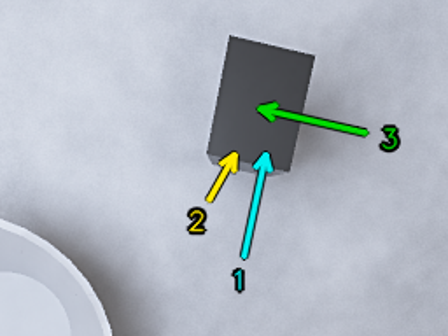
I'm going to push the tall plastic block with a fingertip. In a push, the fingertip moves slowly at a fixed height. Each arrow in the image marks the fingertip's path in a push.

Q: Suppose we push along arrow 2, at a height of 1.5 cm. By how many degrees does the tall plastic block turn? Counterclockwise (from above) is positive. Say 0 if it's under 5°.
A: 0

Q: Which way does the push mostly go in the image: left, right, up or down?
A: up

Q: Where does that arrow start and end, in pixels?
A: From (209, 199) to (234, 154)
